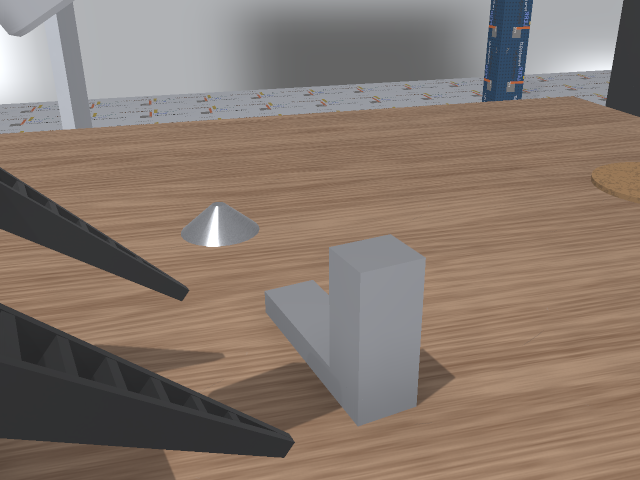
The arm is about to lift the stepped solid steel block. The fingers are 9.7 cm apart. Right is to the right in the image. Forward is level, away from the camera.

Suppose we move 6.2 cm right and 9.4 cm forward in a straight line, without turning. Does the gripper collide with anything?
Yes
